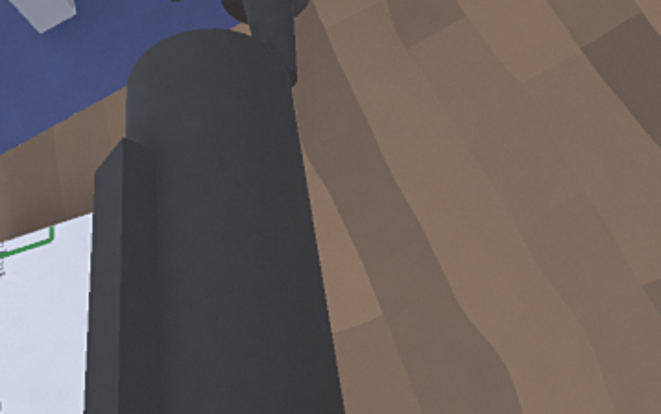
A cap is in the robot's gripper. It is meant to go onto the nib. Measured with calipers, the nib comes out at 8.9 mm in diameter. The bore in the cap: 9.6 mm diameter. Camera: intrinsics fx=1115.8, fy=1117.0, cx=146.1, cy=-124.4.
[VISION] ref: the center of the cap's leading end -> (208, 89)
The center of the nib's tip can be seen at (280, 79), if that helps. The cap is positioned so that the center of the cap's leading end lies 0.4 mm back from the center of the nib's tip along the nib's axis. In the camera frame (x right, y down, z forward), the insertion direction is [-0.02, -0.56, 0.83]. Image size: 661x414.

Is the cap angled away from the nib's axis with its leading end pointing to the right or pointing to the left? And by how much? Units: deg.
0°
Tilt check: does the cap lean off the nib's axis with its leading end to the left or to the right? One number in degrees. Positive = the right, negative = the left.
0
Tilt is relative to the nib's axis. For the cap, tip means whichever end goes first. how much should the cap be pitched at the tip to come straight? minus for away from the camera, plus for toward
+2°
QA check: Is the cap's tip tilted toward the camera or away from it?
The tip is tilted 2° away from the camera.
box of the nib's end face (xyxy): [263, 66, 297, 91]
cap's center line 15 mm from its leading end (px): (219, 243)
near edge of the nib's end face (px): (279, 66)
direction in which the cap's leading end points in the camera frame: [0.00, -0.53, 0.85]
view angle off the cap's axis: 43°
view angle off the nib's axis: 45°
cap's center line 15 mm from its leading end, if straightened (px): (222, 249)
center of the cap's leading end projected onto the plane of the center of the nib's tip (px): (207, 85)
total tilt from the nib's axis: 2°
